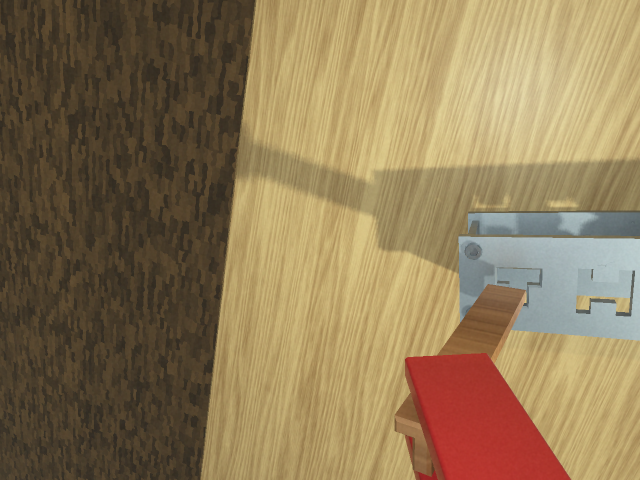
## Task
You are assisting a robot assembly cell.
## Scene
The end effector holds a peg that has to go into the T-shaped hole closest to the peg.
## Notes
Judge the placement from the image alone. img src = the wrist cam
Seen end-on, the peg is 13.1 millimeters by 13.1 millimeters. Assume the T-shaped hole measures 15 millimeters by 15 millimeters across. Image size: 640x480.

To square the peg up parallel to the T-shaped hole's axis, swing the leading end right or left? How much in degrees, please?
11 degrees left
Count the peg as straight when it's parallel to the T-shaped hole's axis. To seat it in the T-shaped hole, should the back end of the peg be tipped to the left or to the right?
right
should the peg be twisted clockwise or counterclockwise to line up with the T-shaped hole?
counterclockwise
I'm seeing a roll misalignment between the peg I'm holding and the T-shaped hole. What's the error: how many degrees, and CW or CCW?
3° CW
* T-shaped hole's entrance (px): (518, 288)
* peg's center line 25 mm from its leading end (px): (489, 332)
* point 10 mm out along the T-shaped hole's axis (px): (518, 298)
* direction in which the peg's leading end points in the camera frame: [0.54, -0.27, 0.80]
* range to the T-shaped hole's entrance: 19.4 cm
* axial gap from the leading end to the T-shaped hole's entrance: 8.9 mm
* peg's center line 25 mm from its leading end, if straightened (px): (504, 333)
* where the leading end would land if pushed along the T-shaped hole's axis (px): (506, 293)
